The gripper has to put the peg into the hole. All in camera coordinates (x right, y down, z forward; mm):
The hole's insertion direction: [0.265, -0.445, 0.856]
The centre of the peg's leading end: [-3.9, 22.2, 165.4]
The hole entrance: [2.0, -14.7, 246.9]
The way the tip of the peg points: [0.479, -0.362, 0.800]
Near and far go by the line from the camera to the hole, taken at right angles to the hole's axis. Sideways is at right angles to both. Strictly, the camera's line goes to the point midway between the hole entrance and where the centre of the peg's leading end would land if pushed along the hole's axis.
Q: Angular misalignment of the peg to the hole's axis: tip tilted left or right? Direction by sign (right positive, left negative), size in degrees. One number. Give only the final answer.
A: 13
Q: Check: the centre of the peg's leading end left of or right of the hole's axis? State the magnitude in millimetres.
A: right, 13.9 mm
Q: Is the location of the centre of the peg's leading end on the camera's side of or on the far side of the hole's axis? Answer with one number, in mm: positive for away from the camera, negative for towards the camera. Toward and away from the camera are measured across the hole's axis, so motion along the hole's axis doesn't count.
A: -12.3
